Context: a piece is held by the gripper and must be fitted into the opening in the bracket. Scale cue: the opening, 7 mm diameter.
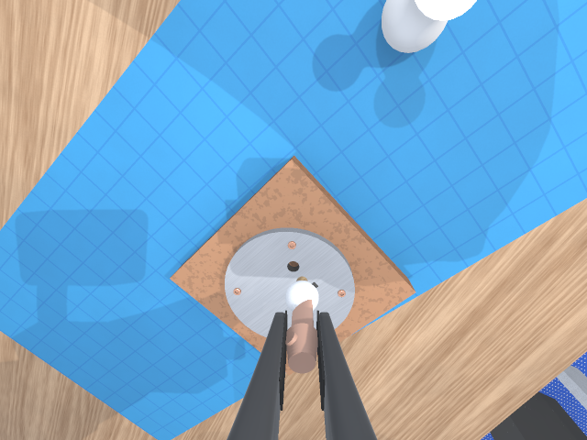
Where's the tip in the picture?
(302, 281)
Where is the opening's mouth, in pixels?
(293, 266)
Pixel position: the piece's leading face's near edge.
(302, 276)
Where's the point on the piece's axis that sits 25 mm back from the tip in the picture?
(302, 310)
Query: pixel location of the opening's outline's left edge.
(287, 265)
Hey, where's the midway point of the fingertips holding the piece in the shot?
(302, 323)
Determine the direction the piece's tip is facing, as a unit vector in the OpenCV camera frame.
[0.00, -0.34, 0.94]
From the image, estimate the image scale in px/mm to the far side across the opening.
1.5
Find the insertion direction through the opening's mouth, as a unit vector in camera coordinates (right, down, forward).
[0.06, -0.36, 0.93]
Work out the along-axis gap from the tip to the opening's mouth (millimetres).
9.6
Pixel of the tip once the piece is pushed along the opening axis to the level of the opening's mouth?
(303, 271)
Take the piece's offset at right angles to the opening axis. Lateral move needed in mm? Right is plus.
-6.0 mm
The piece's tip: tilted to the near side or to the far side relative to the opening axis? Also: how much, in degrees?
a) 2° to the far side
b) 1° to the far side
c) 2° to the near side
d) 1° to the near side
a
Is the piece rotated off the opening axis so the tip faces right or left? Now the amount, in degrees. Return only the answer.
3° left
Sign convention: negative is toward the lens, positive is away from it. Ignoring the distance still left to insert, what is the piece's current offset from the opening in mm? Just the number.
2.5
